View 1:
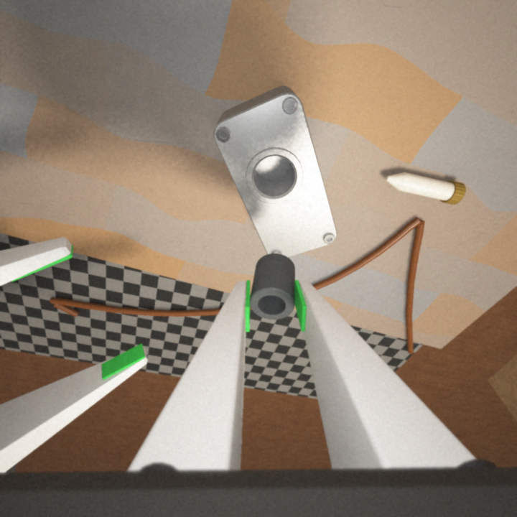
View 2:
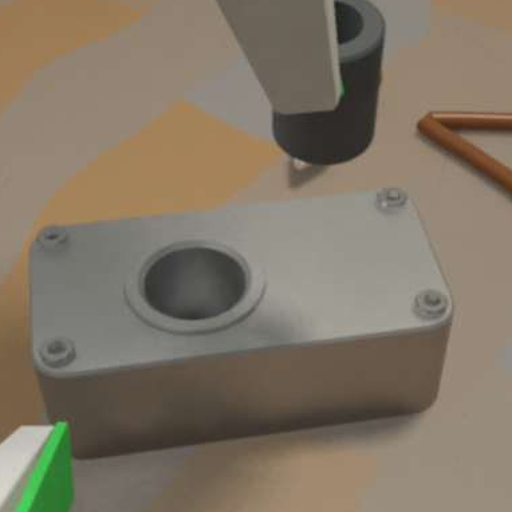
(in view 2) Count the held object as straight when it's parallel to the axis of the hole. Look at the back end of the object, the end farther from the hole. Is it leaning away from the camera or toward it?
Toward it
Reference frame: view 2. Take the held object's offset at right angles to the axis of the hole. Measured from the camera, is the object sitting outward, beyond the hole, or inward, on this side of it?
Inward
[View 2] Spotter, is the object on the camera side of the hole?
Yes
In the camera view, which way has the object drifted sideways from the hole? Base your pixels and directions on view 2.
To the right
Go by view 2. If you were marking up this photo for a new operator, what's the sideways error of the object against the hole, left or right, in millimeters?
Right, 25 mm
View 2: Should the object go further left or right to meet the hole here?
left
